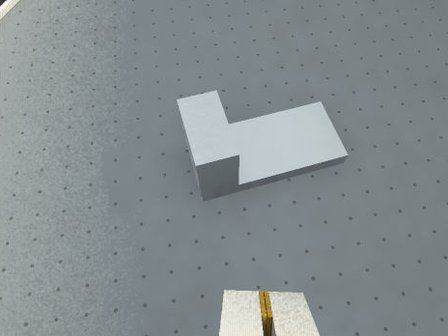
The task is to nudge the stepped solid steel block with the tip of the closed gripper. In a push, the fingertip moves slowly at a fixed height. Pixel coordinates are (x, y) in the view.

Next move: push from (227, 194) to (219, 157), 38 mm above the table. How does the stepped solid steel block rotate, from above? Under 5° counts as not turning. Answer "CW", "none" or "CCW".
CW
